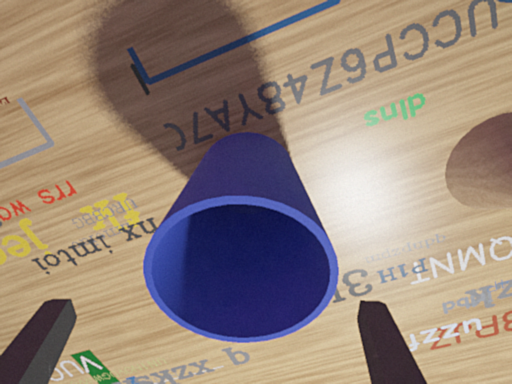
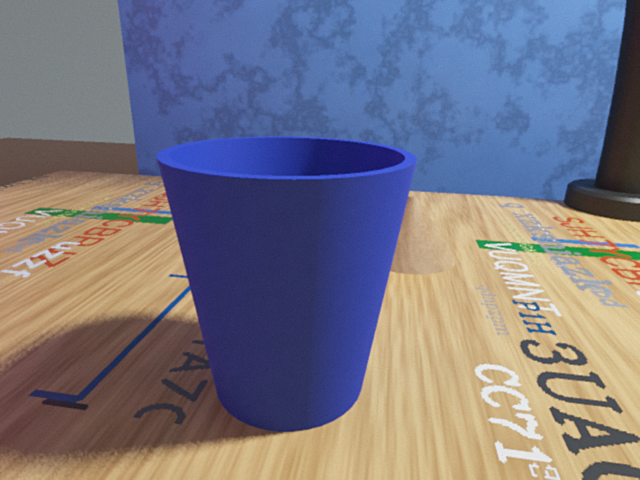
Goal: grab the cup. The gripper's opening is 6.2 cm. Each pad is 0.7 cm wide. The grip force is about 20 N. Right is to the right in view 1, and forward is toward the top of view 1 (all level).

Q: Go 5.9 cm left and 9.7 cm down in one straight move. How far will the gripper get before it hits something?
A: All the way
